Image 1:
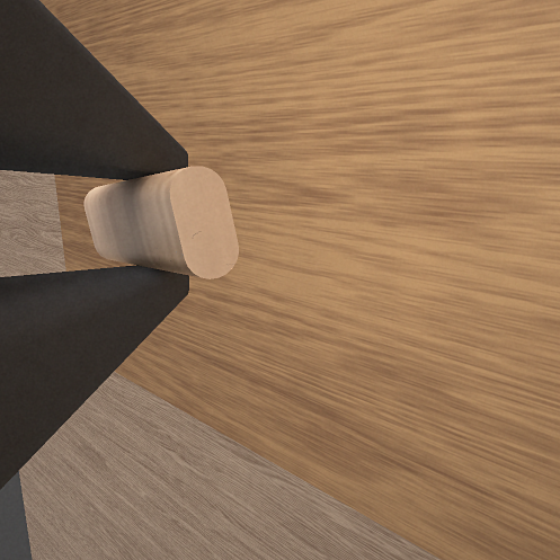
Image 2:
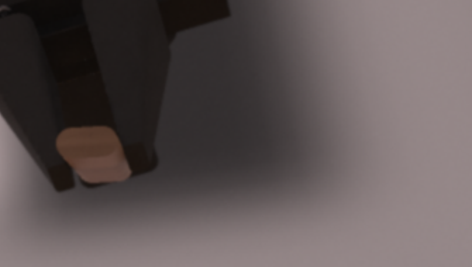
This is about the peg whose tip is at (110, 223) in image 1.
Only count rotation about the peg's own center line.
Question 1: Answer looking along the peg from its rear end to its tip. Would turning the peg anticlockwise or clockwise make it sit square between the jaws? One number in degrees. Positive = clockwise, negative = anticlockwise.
13
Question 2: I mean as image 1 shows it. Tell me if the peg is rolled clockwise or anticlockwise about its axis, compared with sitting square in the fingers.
anticlockwise
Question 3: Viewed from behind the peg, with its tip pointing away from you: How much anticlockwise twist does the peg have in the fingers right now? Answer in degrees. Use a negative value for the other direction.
13
